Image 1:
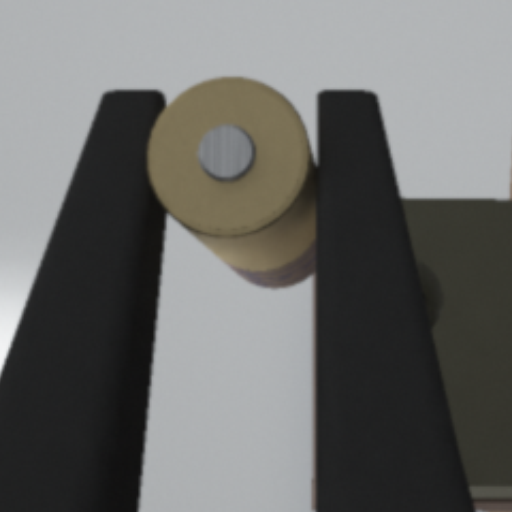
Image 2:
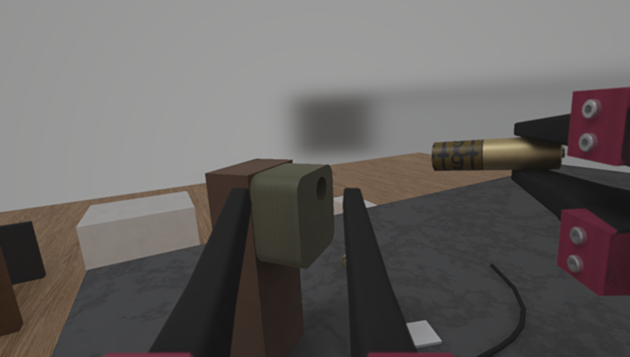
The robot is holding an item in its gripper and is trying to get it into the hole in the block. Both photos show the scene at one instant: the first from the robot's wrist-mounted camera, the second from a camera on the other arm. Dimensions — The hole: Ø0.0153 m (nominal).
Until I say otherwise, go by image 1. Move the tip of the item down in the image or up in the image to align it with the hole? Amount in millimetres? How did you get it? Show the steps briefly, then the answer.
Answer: Tip at x=276, y=232, hole at x=401, y=297
Gap along the axis ≈ 64.8 mm
Pushed straight in, it lands at x=276, y=330
Its miss has a component of 34.1 px down in the image
Scale that way ≈ 5.62 px/mm
Offset = 34.1 / 5.62 = 6.1 mm
So: up, 6.1 mm
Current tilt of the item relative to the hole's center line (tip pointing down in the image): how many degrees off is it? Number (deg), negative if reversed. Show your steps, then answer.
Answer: Tip at x=276, y=232
50 mm back along its center line: x=228, y=154
If it were straight, that would be at x=276, y=79
The difference has a component of 73.3 px down in the image
At about 10.68 px/mm, that's 73.3 / 10.68 = 6.9 mm
Its back end leans asin(6.9 / 50) = 8° that way, so its tip points up in the image
So: -8
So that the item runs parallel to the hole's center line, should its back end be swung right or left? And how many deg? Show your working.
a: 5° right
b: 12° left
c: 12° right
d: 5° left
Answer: Tip at x=276, y=232
50 mm back along its center line: x=228, y=154
If it were straight, that would be at x=276, y=79
The difference has a component of 46.4 px left
At about 11.44 px/mm, that's 46.4 / 11.44 = 4.1 mm
Its back end leans asin(4.1 / 50) = 5° that way, so its tip points right
So: a
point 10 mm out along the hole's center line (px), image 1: x=406, y=284
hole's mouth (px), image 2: x=321, y=189
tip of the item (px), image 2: x=434, y=156
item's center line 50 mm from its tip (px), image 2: x=560, y=152
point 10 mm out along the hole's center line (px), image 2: x=336, y=190
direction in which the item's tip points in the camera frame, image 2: [-0.84, 0.00, 0.54]
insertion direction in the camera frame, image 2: [-0.91, -0.05, 0.41]
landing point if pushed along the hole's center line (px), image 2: x=315, y=154
